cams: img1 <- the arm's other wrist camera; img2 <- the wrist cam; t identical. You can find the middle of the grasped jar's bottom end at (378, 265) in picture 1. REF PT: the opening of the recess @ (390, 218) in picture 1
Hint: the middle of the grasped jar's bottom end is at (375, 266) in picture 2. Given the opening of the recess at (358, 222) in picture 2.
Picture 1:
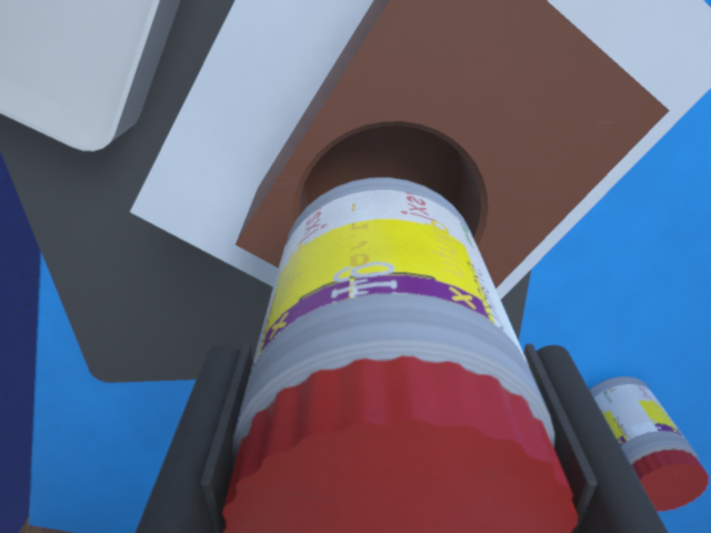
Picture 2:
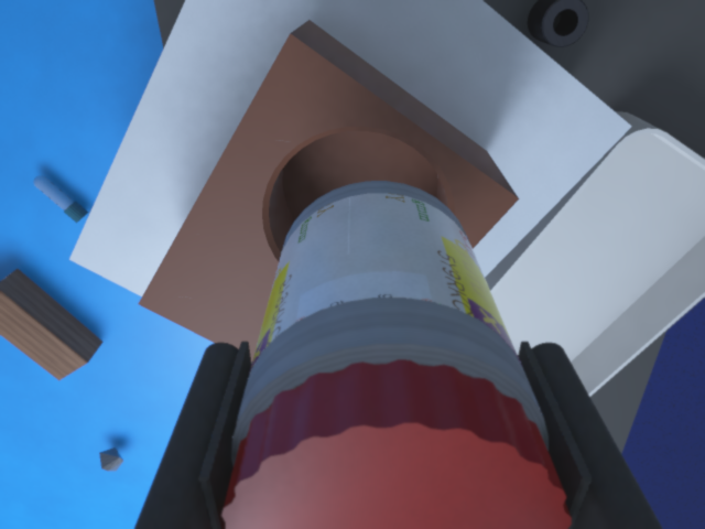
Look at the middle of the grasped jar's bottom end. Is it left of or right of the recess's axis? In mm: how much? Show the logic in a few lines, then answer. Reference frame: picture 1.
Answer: Leading end at (378, 265), recess at (390, 218)
Gap along the axis ≈ 30.9 mm
Pushed straight in, it lands at (373, 219)
Its miss has a component of 16.8 px left
Scale that way ≈ 2.86 px/mm
Offset = 16.8 / 2.86 = 5.9 mm
=> 5.9 mm left
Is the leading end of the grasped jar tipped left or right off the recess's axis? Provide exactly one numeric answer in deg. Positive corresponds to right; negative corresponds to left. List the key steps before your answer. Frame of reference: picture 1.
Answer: Leading end at (378, 265)
50 mm back along its center line: (387, 386)
If it were straight, that would be at (393, 387)
The difference has a component of 5.7 px left
At about 4.75 px/mm, that's 5.7 / 4.75 = 1.2 mm
Its tail end leans asin(1.2 / 50) = 1° that way, so its leading end points right
=> +1
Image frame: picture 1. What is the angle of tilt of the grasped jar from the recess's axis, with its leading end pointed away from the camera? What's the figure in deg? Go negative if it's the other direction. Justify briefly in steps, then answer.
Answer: Leading end at (378, 265)
50 mm back along its center line: (387, 386)
If it were straight, that would be at (393, 387)
The difference has a component of 1.7 px towards the camera
At about 3.48 px/mm, that's 1.7 / 3.48 = 0.5 mm
Its tail end leans asin(0.5 / 50) = 1° that way, so its leading end points away from the camera
=> +1
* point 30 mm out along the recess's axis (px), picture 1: (398, 262)
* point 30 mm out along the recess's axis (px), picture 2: (356, 265)
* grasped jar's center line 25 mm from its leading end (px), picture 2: (379, 316)
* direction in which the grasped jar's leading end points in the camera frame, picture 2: [0.00, -0.50, 0.86]
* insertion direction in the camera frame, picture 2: [0.03, -0.50, 0.87]
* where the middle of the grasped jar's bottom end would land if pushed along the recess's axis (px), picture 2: (374, 222)
